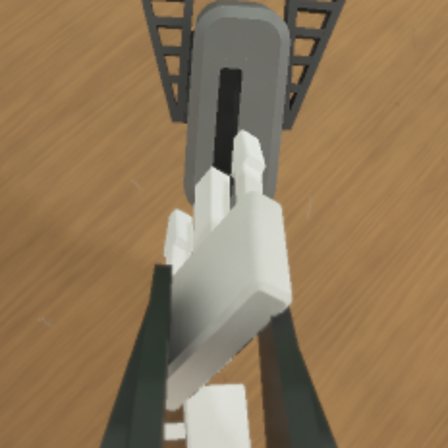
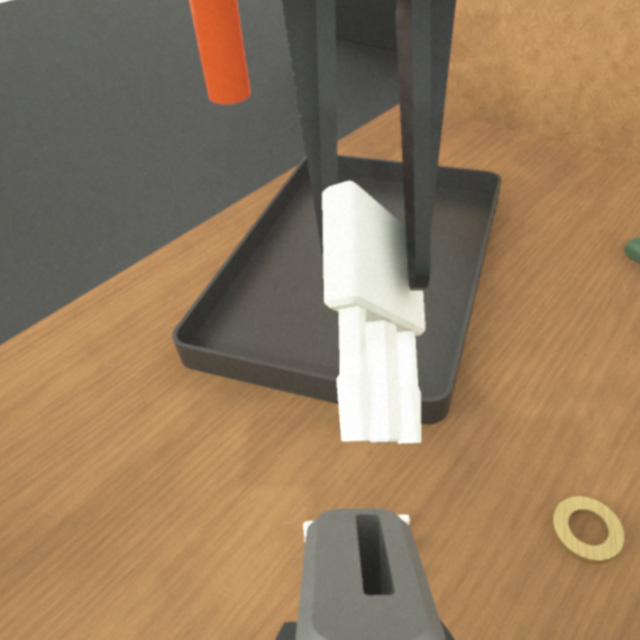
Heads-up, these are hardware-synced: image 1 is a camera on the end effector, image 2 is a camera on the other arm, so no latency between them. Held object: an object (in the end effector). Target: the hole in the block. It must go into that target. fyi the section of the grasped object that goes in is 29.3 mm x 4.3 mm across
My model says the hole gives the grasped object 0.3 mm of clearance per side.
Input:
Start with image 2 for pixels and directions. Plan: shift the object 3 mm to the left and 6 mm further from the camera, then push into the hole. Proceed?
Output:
No. That move goes the wrong way. Swing the object's rear end 18° nearer to the camera, pivoting on its tip. Roll it 31° anticlockwise, as seen from its rear end. Move the object 3 mm to the left and 6 mm nearer to the camera. Then guide it straight in.
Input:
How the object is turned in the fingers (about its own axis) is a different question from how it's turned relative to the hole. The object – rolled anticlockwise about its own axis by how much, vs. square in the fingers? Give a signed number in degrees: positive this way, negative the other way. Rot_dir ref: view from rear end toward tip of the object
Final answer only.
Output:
-31
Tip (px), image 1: (212, 180)
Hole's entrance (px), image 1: (226, 134)
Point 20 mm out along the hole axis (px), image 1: (229, 158)
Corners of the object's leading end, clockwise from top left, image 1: (241, 129), (259, 140), (185, 226), (168, 217)
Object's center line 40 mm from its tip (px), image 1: (211, 324)
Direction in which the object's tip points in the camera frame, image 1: [-0.08, -0.56, 0.82]
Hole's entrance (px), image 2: (372, 548)
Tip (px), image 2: (385, 441)
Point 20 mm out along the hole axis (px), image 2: (371, 441)
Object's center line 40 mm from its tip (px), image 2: (377, 244)
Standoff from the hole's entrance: 18 mm
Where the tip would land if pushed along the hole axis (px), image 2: (385, 535)
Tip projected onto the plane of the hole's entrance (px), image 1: (211, 156)
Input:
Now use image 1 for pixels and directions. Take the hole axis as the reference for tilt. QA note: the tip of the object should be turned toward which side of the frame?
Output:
Left
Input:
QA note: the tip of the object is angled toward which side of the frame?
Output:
Right
